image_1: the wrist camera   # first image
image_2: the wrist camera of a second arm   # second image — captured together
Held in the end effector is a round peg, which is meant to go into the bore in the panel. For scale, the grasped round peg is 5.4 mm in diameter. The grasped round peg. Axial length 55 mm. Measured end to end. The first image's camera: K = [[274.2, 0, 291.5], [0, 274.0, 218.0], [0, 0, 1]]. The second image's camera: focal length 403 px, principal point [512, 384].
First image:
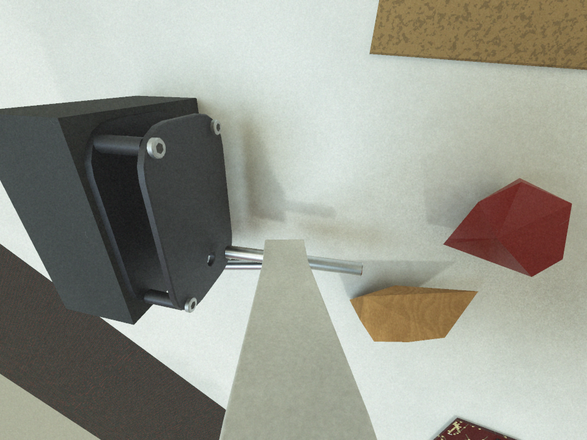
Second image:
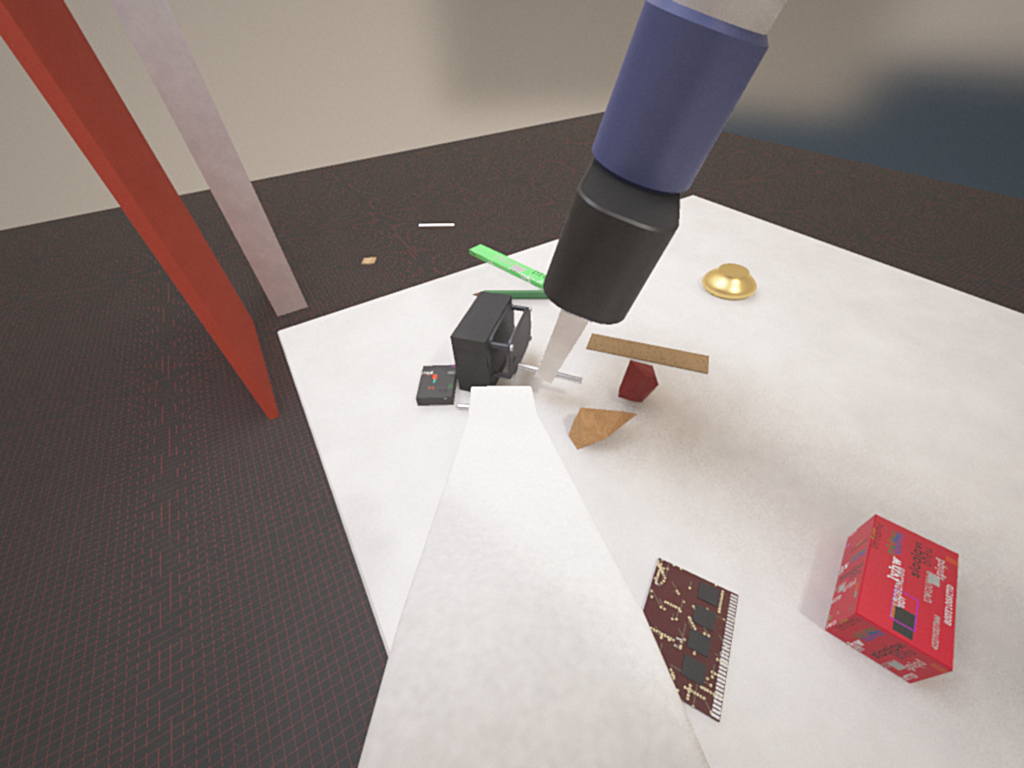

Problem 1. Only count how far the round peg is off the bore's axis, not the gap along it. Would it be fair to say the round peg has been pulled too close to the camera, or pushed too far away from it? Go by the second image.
pushed
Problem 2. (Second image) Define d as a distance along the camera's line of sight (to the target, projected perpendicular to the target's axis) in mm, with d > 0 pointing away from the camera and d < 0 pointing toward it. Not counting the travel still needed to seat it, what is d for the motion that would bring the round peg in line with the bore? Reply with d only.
-4
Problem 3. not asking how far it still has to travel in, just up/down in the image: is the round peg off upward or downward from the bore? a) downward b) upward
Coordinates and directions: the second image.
a
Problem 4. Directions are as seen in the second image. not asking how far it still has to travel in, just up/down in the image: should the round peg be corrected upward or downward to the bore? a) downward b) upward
b
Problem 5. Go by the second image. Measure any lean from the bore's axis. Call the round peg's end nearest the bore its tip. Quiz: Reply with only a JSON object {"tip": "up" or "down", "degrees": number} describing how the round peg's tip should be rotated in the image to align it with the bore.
{"tip": "down", "degrees": 3}
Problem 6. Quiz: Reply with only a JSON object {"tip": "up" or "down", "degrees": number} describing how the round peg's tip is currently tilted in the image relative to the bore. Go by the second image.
{"tip": "up", "degrees": 3}
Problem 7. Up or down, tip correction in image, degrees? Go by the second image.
Down 3°
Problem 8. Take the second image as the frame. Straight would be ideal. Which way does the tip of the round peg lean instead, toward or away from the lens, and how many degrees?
Toward the lens, 2°
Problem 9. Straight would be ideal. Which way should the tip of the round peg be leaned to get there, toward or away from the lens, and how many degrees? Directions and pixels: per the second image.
Away from the lens, 2°
